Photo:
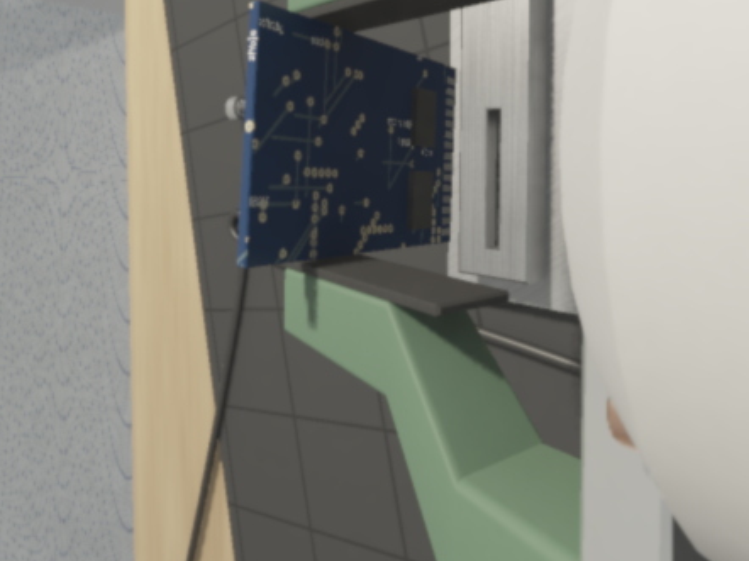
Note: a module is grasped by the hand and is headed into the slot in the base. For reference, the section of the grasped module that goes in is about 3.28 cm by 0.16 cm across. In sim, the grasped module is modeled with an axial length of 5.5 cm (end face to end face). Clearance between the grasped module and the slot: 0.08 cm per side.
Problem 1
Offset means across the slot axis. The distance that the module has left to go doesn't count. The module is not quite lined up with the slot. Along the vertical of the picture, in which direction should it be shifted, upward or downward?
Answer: Downward
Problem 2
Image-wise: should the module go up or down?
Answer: Down
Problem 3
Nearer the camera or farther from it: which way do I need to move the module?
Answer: Farther from it.
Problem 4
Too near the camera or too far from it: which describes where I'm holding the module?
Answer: Too near the camera.
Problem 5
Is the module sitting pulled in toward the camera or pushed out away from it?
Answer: Pulled in toward the camera, 7 mm.
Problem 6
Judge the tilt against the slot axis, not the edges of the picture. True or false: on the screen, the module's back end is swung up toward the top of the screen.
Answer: True
